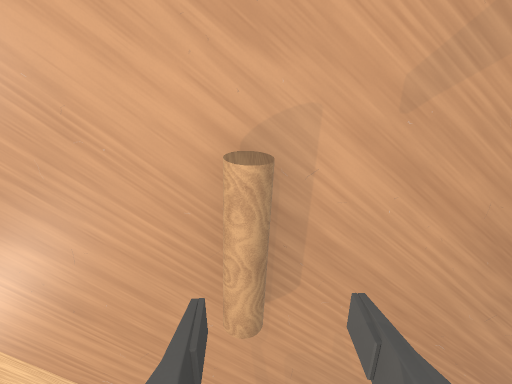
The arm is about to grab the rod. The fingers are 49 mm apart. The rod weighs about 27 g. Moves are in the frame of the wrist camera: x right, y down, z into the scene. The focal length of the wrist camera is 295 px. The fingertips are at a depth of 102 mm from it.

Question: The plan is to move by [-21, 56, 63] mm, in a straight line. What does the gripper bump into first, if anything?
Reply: Nothing

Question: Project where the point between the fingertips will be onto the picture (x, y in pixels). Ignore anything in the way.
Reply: [232, 366]

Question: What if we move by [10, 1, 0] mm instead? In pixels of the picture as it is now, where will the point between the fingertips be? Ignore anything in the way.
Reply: [306, 315]

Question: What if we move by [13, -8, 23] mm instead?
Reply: [303, 271]

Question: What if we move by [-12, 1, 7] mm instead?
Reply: [244, 307]

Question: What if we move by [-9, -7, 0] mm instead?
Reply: [251, 292]
